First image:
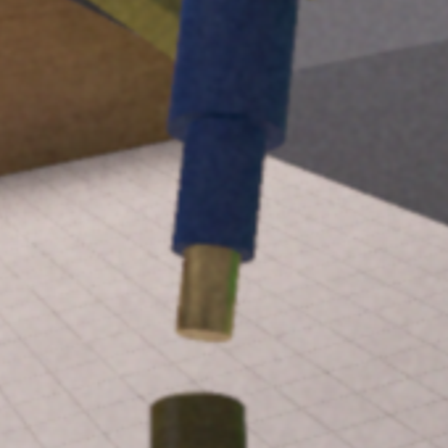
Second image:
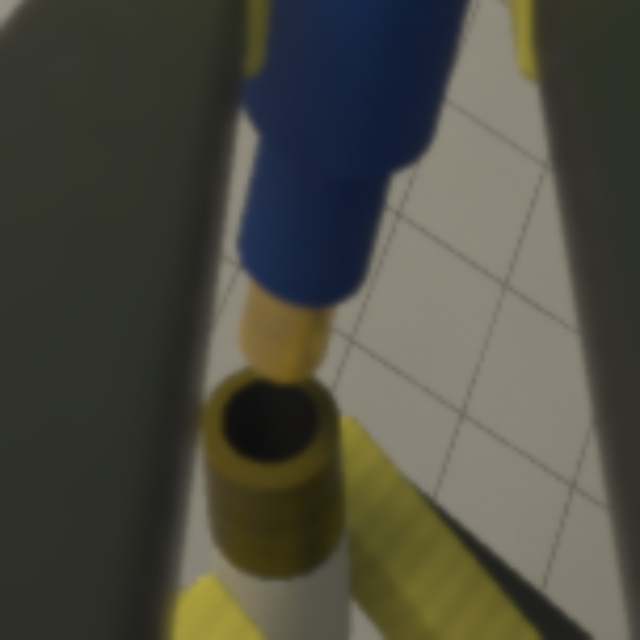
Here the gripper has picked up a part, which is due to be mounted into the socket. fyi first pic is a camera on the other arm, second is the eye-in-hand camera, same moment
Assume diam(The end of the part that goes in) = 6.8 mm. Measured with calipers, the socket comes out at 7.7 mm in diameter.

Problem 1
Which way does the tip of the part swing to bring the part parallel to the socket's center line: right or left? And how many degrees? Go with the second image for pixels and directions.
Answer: 12 degrees right
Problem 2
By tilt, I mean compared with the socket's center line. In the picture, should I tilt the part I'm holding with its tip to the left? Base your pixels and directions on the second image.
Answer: No
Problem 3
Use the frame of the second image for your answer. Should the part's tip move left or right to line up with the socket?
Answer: Left
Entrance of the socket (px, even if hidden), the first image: [197, 405]
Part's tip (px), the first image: [203, 336]
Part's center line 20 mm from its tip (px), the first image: [221, 171]
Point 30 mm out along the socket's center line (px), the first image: [193, 171]
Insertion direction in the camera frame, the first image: [-0.01, 0.91, -0.41]
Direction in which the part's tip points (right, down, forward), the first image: [-0.13, 0.96, -0.24]
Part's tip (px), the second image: [281, 345]
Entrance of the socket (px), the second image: [269, 420]
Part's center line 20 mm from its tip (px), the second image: [326, 150]
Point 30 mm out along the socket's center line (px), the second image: [248, 125]
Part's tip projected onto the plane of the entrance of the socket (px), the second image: [286, 419]
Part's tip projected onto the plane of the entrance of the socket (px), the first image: [204, 402]
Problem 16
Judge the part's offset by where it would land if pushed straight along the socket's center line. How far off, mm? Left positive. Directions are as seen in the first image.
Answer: -0.8 mm
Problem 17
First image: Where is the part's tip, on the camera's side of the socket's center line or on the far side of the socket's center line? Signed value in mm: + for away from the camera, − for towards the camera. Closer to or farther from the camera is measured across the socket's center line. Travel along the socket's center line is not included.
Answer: -1.0
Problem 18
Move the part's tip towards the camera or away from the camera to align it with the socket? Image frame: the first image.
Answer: Away
